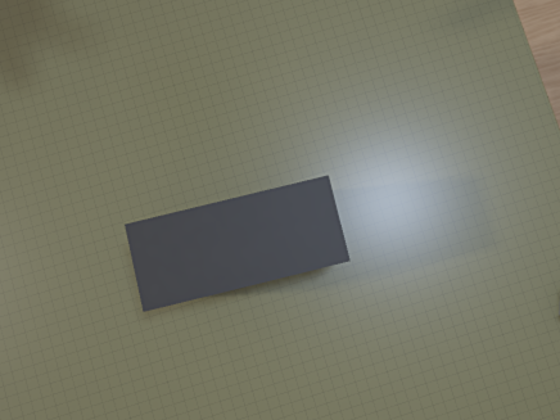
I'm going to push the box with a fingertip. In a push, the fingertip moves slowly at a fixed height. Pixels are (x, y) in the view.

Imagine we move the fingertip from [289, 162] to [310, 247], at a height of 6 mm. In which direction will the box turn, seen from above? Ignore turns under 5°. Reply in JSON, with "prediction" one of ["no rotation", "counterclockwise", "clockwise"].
{"prediction": "clockwise"}
